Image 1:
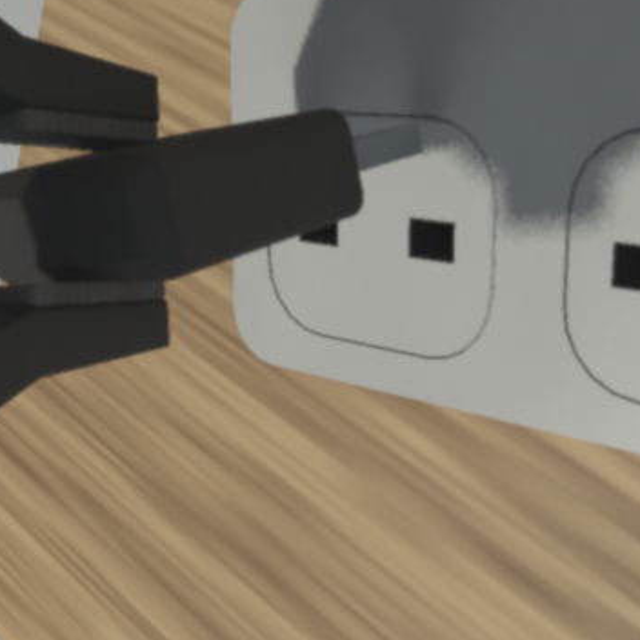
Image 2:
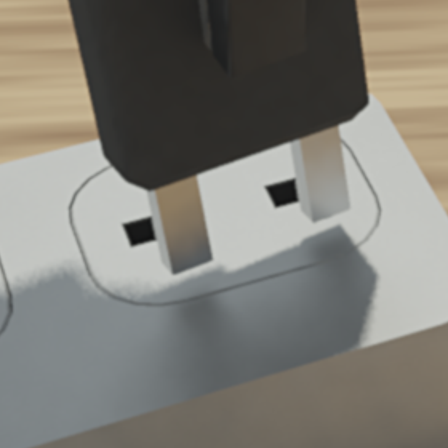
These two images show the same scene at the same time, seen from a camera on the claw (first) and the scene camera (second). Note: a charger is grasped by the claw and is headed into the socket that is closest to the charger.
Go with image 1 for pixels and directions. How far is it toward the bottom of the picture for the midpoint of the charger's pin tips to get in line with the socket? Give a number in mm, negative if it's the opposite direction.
12.8
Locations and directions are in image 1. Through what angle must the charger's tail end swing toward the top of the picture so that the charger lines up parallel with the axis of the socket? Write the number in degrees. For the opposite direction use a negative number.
8.2
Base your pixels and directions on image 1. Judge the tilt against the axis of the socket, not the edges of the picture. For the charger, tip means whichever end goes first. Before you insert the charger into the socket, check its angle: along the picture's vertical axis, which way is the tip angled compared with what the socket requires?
Up
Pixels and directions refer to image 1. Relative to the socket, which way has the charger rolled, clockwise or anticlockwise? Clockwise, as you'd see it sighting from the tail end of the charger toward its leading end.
anticlockwise
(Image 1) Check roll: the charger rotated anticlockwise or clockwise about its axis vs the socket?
anticlockwise
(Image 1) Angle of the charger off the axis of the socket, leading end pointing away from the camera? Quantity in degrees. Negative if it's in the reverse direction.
-1.3
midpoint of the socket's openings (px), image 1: (372, 232)
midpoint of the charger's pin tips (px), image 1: (347, 148)
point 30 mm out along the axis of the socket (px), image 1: (223, 255)
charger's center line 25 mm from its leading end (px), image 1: (221, 183)
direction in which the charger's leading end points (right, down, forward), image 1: [0.59, -0.28, 0.75]
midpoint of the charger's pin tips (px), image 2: (258, 238)
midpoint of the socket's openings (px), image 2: (225, 209)
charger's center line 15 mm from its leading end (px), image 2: (242, 150)
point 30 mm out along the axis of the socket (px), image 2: (200, 48)
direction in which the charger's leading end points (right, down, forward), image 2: [0.04, 0.84, 0.54]
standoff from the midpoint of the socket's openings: 3.7 mm
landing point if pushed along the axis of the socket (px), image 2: (261, 256)
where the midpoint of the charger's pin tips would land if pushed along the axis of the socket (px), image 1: (363, 147)
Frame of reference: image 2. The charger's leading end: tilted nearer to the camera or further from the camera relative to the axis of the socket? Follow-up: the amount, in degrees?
8.1° nearer
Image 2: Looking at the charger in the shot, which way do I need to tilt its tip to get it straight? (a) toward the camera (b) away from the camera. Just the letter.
b
